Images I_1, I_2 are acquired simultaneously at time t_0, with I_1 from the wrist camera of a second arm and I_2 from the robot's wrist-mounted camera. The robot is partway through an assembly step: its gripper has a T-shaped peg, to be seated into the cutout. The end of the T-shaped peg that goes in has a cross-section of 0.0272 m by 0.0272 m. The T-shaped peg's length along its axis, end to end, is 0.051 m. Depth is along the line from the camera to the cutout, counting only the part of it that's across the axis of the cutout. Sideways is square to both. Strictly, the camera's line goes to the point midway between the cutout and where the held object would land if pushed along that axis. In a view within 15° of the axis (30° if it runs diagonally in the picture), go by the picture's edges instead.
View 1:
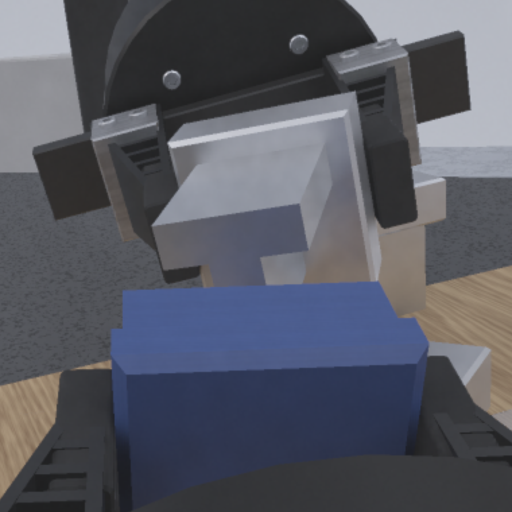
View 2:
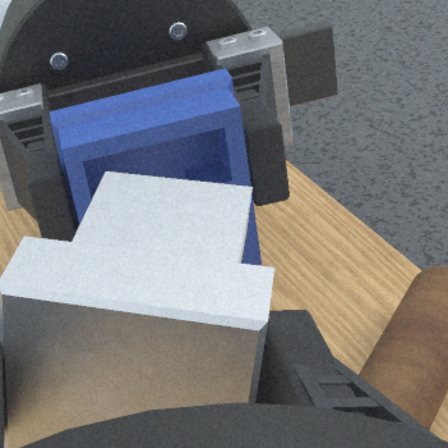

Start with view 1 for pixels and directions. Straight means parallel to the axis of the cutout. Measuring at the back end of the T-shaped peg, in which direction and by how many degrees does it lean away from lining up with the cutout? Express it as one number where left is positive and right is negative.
-17°
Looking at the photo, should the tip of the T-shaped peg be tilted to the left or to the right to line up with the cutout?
To the right.
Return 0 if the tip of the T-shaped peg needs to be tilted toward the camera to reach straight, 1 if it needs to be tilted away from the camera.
1
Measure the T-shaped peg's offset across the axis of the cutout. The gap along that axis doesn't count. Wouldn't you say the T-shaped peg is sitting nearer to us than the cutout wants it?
Yes
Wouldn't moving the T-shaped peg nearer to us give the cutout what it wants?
No
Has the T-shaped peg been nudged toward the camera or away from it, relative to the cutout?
Toward it
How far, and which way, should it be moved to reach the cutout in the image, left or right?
2.7 mm left
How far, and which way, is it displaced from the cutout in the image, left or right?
2.7 mm right
